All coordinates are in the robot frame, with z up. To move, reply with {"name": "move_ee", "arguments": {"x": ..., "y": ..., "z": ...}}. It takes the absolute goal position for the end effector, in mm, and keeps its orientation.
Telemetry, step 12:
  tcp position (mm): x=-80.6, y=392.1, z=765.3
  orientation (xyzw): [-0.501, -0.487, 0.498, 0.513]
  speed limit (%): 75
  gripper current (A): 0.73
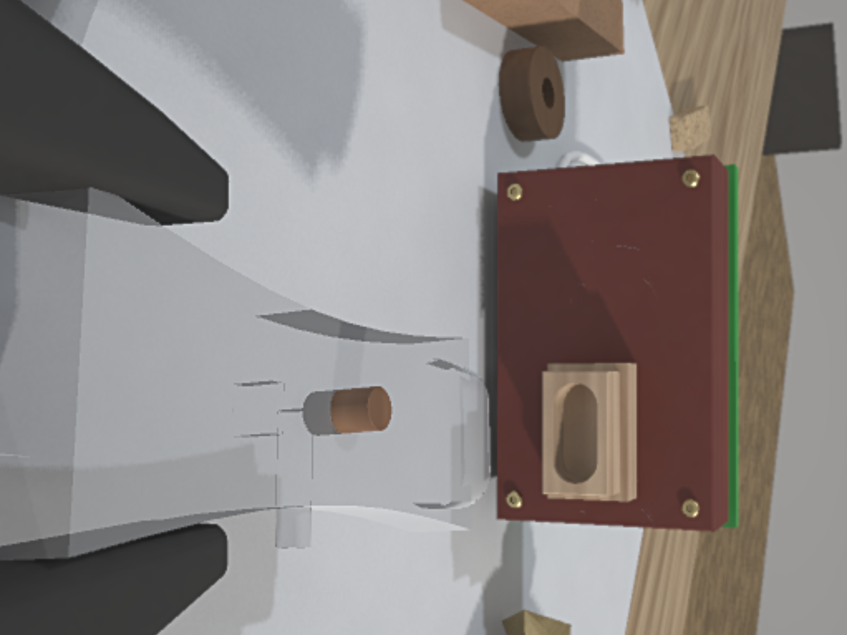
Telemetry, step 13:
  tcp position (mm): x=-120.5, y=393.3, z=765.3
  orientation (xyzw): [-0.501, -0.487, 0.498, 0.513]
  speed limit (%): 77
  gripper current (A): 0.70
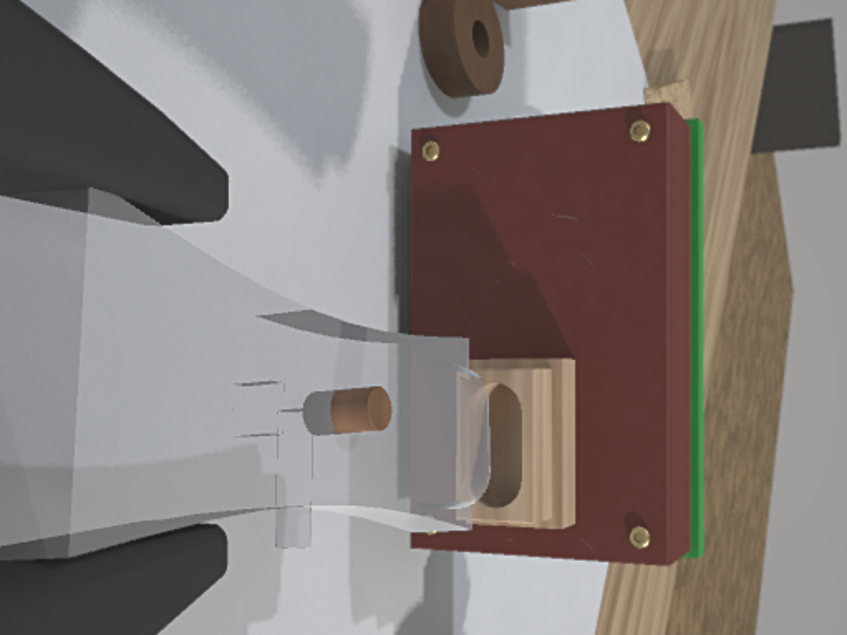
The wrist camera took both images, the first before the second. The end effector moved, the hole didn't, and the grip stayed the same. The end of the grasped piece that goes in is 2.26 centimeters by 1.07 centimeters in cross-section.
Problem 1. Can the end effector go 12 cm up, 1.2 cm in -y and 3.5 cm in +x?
{"name": "move_ee", "arguments": {"x": -85.5, "y": 381.3, "z": 885.3}}

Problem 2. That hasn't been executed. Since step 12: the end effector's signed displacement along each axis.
x=-39.9, y=1.2, z=0.0
